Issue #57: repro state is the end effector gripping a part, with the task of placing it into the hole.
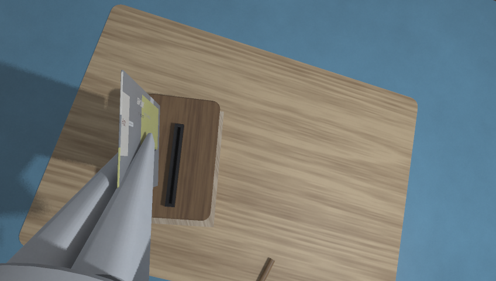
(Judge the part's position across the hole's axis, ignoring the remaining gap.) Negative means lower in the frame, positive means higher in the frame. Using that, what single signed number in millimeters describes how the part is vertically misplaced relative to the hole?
+11.0 mm
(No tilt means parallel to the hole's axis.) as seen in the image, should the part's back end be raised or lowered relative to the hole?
it should be raised.
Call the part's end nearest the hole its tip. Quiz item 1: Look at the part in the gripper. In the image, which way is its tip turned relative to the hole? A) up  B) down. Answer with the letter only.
A
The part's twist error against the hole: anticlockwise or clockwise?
The twist error is anticlockwise.
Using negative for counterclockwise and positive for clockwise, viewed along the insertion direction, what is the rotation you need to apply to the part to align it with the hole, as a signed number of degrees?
+5°
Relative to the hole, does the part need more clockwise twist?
Yes.
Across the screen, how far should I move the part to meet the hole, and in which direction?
10.7 mm to the right
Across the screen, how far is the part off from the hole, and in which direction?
10.7 mm to the left
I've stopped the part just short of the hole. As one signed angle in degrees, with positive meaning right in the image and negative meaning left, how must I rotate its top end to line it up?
4°
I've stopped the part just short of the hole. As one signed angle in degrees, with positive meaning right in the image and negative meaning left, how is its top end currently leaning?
-4°
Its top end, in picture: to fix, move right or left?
right
